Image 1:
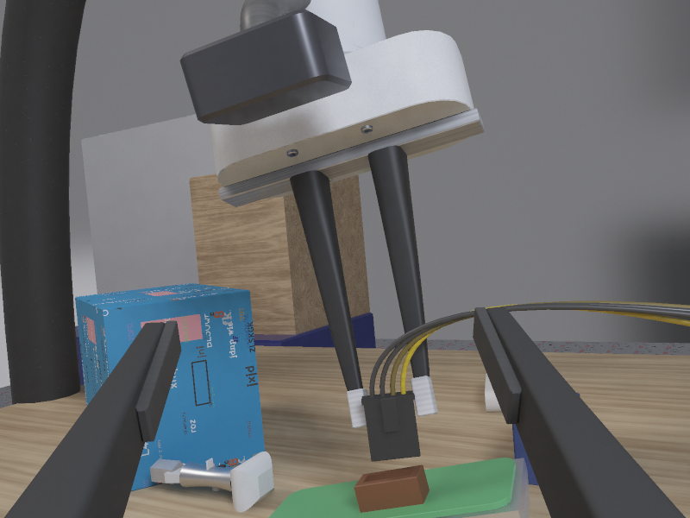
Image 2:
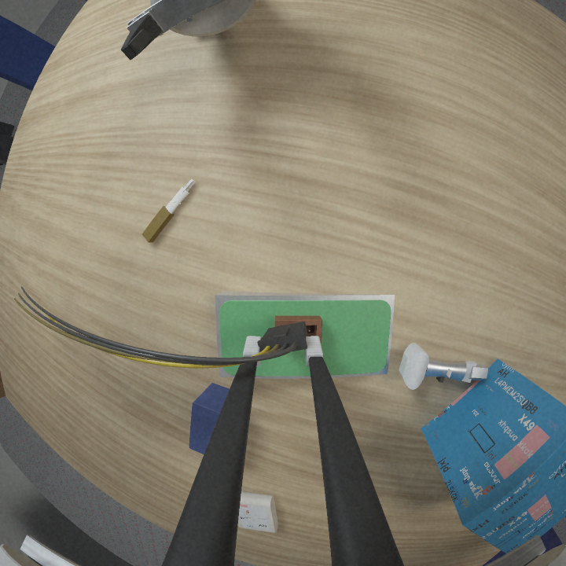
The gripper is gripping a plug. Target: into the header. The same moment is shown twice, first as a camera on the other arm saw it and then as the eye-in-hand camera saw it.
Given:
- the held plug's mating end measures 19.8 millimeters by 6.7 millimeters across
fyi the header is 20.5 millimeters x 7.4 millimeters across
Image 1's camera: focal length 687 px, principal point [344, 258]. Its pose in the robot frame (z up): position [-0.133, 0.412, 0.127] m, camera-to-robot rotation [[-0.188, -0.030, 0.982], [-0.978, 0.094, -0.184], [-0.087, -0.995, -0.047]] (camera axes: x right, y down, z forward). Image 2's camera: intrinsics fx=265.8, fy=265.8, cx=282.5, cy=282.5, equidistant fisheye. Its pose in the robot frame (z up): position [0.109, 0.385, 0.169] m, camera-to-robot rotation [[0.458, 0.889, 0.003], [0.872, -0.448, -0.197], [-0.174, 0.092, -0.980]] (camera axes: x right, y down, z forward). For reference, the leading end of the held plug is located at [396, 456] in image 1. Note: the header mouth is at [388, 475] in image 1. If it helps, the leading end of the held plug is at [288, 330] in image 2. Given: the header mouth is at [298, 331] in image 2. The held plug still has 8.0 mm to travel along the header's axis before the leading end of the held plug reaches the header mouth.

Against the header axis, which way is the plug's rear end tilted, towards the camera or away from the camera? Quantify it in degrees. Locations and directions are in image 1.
towards, 2 deg
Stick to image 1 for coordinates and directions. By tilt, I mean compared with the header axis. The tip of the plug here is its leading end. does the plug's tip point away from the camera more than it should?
yes
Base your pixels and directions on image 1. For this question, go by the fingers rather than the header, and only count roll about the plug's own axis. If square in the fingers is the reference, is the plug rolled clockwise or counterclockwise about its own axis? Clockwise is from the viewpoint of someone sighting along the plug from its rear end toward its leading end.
counterclockwise
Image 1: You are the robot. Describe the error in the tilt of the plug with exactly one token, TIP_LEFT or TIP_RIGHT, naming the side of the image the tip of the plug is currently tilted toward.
TIP_LEFT
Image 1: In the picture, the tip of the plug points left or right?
left
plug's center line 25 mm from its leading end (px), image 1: [387, 395]
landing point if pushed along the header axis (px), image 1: [401, 475]
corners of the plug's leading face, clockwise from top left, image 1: [371, 456], [420, 451], [420, 456], [371, 462]
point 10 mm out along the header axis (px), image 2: [299, 336]
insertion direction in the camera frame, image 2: [0.00, -0.09, 1.00]
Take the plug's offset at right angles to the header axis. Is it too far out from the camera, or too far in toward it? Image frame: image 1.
Too far in toward the camera, 4.7 mm.
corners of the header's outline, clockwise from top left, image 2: [280, 325], [316, 325], [316, 337], [280, 338]
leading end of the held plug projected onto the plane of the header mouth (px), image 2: [287, 326]
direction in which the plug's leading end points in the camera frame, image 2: [0.13, -0.09, 0.99]
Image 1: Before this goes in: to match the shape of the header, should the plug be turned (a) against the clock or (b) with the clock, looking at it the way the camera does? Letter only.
b
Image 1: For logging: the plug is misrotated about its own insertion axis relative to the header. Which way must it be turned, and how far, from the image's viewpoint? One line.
clockwise 13 degrees
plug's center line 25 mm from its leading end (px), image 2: [281, 345]
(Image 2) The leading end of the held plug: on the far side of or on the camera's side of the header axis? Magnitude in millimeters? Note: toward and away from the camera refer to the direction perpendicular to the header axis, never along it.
camera's side, 3.8 mm
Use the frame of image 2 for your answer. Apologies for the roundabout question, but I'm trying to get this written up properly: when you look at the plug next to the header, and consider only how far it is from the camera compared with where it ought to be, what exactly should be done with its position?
Move it farther from the camera
